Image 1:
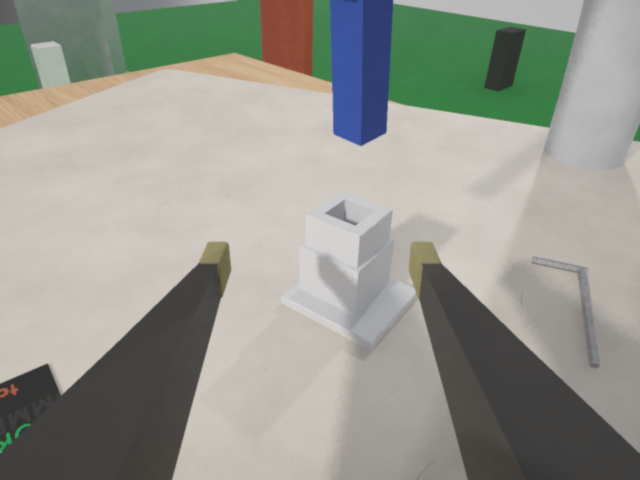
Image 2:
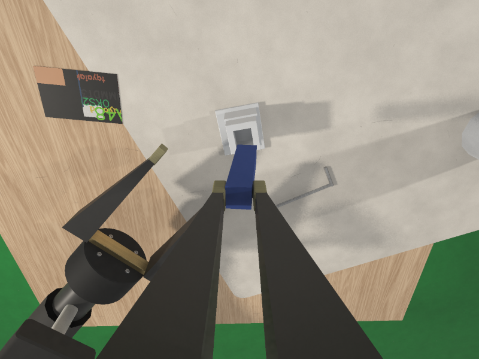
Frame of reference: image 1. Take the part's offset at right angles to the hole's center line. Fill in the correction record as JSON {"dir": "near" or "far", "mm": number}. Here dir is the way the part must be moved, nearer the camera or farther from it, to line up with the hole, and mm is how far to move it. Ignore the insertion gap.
{"dir": "near", "mm": 1.4}
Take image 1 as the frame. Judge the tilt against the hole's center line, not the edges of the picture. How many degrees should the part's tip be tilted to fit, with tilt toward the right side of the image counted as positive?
-3°
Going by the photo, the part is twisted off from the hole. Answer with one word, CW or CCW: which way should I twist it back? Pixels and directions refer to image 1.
CCW
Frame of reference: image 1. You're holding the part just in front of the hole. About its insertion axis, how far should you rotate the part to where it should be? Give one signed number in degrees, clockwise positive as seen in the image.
-10°
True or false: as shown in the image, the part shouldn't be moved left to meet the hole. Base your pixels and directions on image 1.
False
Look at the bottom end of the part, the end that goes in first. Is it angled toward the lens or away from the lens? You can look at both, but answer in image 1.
away
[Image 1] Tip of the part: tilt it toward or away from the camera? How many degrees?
Toward, 5°
